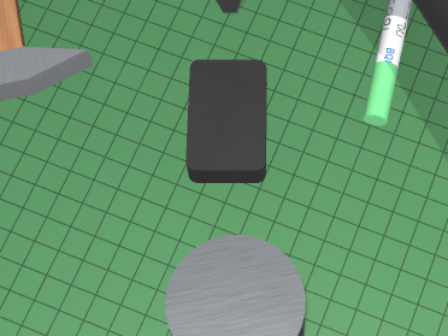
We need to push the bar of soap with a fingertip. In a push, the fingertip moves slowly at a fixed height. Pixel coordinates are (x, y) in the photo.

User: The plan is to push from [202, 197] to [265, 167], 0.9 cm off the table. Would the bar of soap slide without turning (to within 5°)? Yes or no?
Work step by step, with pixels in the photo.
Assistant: In the photo, it goes mostly right.
The center of mass is at [227, 120].
The push's line passes below the center of mass.
Pushing right, below the center of mass, turns it counterclockwise.
Answer: No
